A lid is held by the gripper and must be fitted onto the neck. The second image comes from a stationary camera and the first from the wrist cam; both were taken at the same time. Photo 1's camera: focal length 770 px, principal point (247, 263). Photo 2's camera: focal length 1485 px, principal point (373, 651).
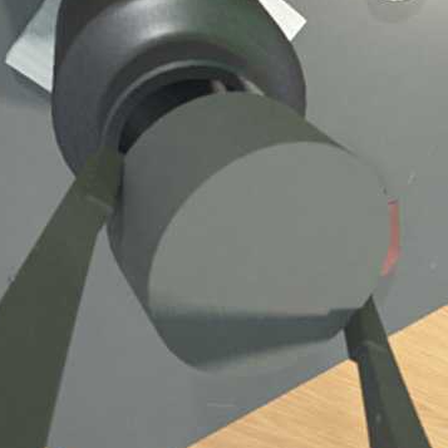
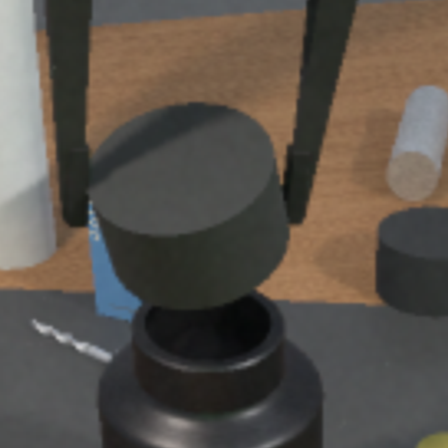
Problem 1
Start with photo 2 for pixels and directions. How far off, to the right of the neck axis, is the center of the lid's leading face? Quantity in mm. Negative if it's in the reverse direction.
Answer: -1.6
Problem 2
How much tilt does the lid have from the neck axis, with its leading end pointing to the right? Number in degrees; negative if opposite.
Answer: +9
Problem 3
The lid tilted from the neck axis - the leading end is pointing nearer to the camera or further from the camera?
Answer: Further
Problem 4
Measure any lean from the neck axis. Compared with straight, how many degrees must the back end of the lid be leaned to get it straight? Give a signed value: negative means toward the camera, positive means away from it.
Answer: +10°
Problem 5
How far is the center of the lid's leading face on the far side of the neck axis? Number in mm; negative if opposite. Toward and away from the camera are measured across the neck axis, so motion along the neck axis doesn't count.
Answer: -1.4
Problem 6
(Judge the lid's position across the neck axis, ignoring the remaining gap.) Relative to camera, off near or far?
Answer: Near
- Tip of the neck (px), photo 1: (194, 152)
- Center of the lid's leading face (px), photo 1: (220, 205)
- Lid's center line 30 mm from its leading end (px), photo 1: (274, 265)
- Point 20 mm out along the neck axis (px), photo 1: (205, 184)
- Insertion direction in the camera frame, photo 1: [-0.19, -0.54, 0.82]
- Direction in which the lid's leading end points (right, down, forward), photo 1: [-0.42, -0.49, 0.76]
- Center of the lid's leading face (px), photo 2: (200, 243)
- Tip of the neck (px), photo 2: (208, 322)
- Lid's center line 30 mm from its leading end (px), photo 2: (180, 169)
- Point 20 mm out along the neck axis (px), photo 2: (206, 271)
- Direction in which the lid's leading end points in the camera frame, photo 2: [0.10, 0.51, 0.85]
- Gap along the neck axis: 31.5 mm
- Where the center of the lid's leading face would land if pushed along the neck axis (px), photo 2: (203, 324)
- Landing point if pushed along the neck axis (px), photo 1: (202, 152)
